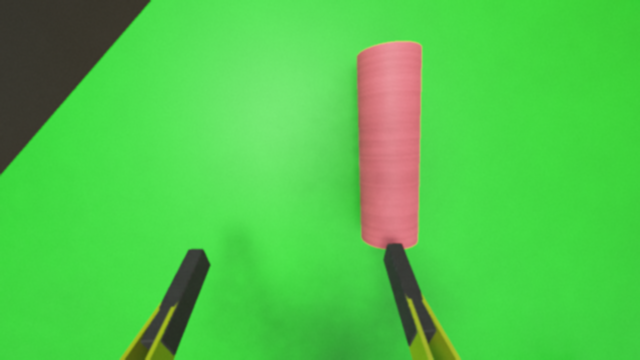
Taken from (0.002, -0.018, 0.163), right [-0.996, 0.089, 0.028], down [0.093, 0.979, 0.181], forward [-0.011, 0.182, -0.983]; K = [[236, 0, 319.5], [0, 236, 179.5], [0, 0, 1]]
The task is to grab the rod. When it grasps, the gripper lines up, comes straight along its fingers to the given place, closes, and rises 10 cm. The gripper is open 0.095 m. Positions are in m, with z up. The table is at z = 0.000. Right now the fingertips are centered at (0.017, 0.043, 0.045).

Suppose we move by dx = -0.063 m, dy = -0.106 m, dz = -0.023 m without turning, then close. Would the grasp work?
Yes
